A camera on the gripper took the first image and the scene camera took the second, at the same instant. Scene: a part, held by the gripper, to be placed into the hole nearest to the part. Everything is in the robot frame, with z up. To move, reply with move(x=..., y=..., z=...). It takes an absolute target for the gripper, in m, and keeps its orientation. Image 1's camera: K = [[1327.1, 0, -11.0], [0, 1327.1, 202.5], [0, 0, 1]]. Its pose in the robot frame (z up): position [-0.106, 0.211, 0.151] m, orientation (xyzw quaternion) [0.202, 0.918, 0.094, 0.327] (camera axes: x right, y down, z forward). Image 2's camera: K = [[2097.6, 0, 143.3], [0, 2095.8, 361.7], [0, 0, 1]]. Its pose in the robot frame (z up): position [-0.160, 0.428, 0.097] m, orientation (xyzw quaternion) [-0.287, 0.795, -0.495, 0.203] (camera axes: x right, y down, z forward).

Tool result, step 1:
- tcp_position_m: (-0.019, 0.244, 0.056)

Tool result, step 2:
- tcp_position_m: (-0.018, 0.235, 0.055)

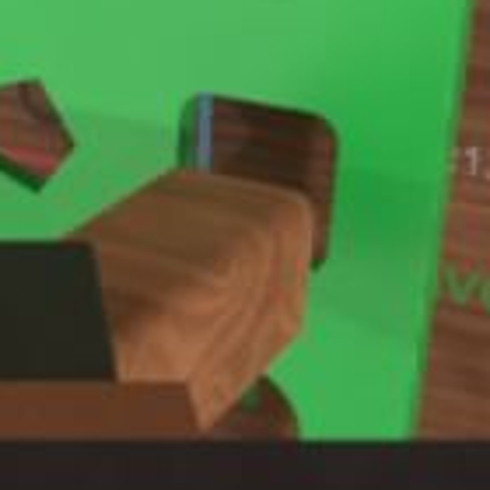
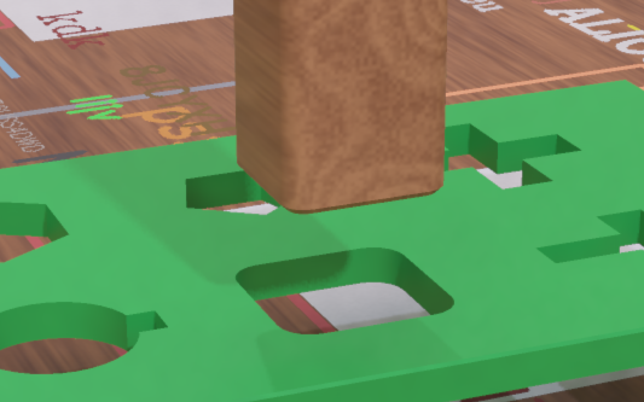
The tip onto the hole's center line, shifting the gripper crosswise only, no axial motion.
move(x=-0.015, y=0.230, z=0.055)

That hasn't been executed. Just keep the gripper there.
move(x=-0.018, y=0.235, z=0.055)
